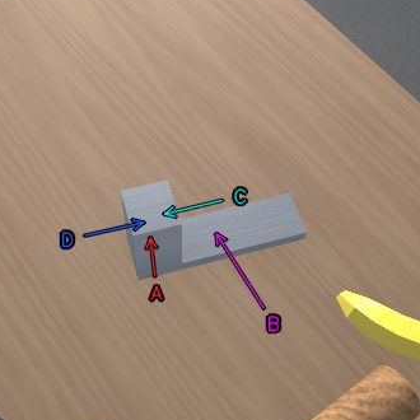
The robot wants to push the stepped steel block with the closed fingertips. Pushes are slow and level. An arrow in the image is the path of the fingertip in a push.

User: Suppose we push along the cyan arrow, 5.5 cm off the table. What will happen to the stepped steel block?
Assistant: It slides along with almost no turn.
